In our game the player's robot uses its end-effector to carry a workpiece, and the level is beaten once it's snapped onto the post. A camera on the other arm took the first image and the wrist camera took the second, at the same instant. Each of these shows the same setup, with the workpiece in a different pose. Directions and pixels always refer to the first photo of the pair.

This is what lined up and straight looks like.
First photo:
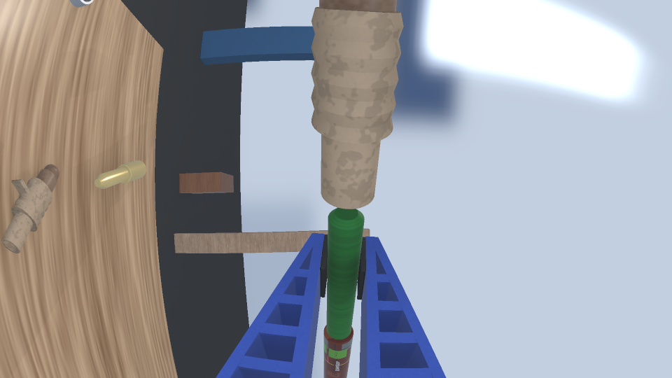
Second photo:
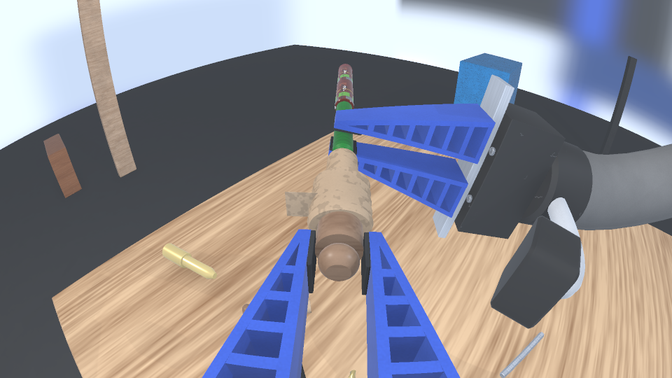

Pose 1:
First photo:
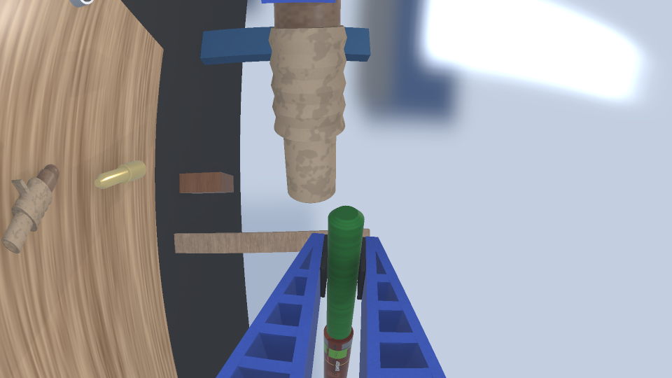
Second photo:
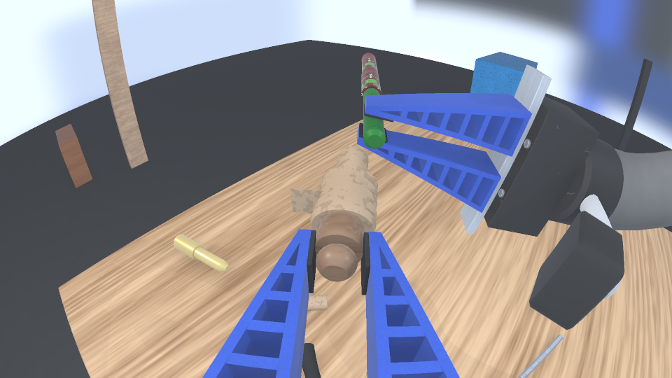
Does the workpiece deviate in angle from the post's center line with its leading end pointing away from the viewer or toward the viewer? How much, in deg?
3 deg toward
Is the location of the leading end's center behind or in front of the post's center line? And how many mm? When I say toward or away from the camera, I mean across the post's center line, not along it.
8.7 mm behind
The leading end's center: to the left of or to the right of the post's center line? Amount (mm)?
10.7 mm left

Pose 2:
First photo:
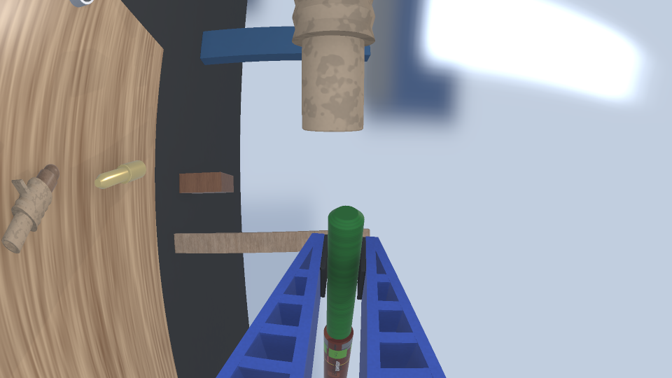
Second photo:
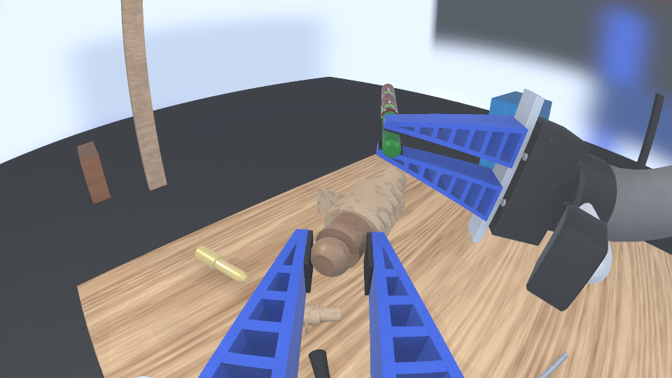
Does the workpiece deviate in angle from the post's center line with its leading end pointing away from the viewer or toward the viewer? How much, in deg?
19 deg toward
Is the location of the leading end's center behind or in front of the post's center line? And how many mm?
1.1 mm in front
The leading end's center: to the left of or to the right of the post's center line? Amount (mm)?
4.6 mm left

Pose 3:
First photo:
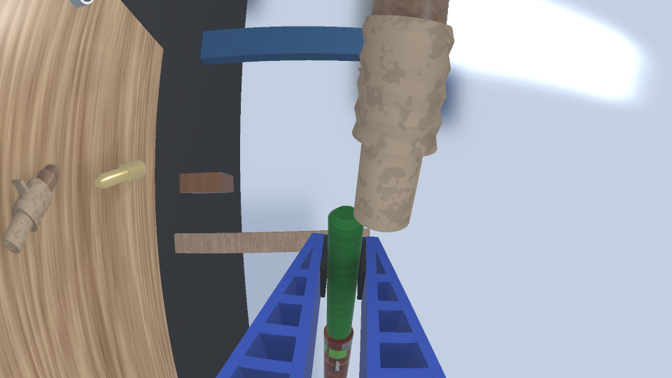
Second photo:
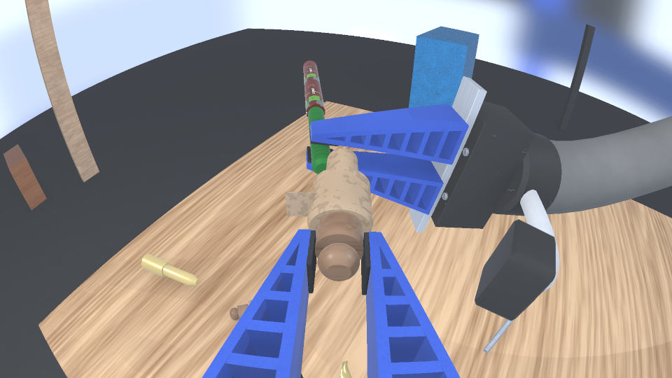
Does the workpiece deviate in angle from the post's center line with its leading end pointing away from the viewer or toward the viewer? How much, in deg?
9 deg toward
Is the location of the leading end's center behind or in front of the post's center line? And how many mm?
7.2 mm in front
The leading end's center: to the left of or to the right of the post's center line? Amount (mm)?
9.8 mm right

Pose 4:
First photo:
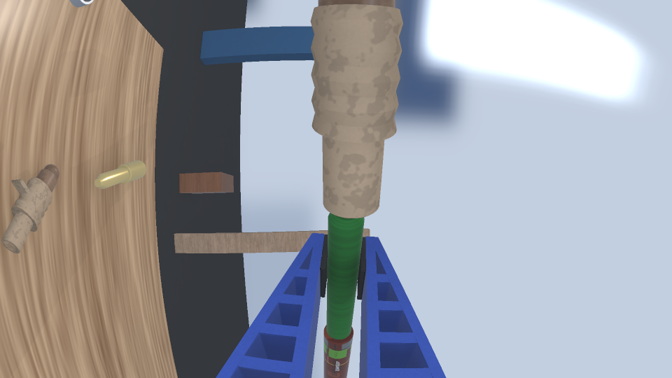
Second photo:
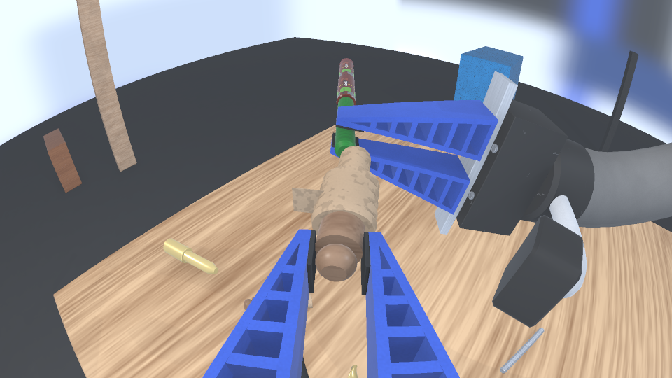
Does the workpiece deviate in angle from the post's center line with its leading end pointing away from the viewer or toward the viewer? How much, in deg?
6 deg toward
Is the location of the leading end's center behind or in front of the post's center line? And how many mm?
5.1 mm in front
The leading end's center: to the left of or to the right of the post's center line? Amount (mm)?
1.1 mm right

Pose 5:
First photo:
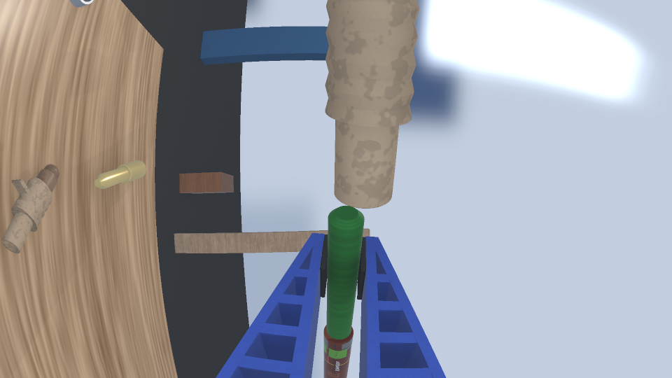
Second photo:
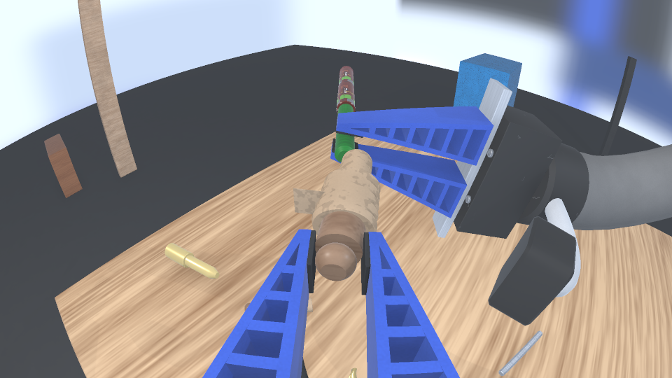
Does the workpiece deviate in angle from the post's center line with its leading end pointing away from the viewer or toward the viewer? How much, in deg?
7 deg toward
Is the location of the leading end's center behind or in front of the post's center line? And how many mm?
5.4 mm in front
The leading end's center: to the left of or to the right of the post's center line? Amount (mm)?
4.1 mm right
